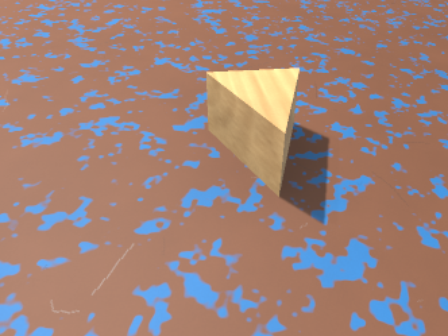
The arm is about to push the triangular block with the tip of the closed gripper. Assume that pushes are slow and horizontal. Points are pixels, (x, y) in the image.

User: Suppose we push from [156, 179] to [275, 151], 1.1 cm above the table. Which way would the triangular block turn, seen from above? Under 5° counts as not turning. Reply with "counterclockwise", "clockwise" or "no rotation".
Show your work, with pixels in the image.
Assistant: In the image, it goes mostly right.
The center of mass is at [261, 118]. Projected to the push's height, it's at [260, 128].
The push's line passes below the center of mass.
Pushing right, below the center of mass, turns it counterclockwise.
Answer: counterclockwise
